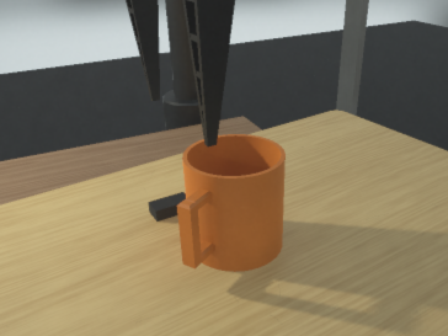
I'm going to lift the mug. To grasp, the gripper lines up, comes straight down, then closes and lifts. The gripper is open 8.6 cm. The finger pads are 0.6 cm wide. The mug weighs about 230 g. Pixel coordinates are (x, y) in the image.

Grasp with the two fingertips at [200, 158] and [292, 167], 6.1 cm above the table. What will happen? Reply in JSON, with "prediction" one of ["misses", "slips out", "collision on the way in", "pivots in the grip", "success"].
{"prediction": "slips out"}
